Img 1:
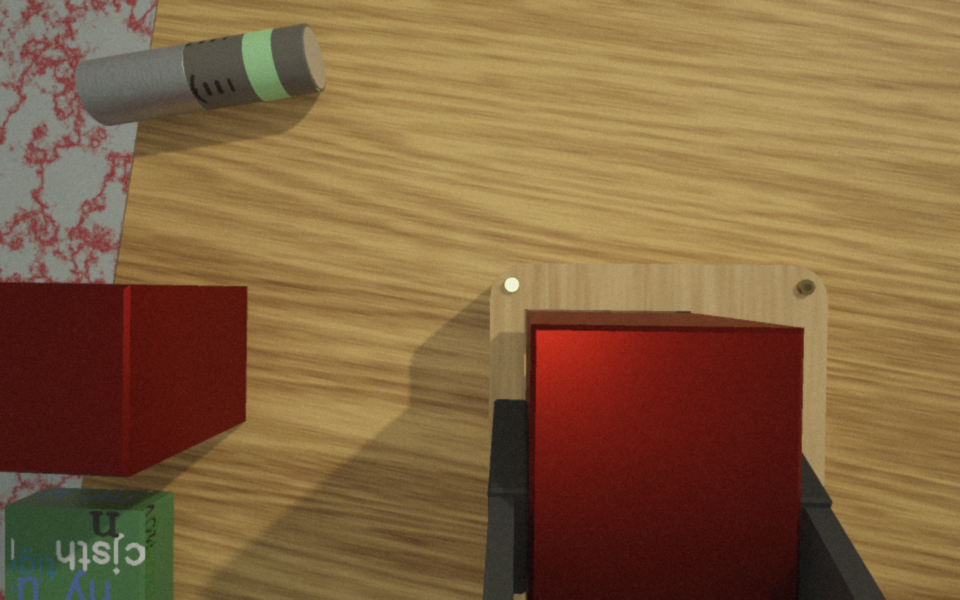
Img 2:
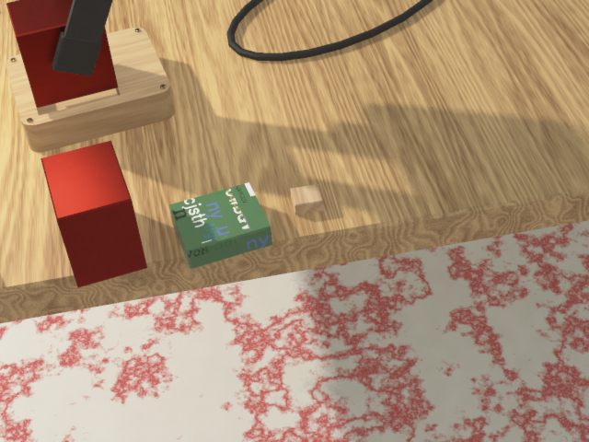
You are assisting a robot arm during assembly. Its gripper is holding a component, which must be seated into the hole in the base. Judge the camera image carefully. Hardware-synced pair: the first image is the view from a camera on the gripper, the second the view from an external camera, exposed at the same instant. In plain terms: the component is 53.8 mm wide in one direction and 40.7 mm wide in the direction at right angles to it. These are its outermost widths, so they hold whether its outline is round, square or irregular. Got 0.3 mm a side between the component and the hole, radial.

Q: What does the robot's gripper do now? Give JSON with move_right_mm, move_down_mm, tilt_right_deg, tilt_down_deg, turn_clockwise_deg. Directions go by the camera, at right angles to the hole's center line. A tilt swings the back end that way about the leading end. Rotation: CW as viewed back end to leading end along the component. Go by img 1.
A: {"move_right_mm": -0.1, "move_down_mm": 0.1, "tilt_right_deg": 0, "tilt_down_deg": 0, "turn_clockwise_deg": 0}
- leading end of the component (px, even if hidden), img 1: [608, 422]
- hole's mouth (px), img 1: [605, 417]
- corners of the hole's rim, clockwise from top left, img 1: [524, 309], [690, 311], [687, 528], [522, 522]
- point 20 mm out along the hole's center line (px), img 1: [618, 437]
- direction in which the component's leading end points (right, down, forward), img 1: [0.07, -0.02, 1.00]
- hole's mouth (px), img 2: [73, 87]
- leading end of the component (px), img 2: [72, 81]
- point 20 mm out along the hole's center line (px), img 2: [67, 62]
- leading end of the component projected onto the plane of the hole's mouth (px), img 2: [73, 87]
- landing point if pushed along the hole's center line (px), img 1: [605, 417]
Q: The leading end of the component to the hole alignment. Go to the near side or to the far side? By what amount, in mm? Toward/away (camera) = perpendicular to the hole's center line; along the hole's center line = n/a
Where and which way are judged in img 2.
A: 0.1 mm to the near side
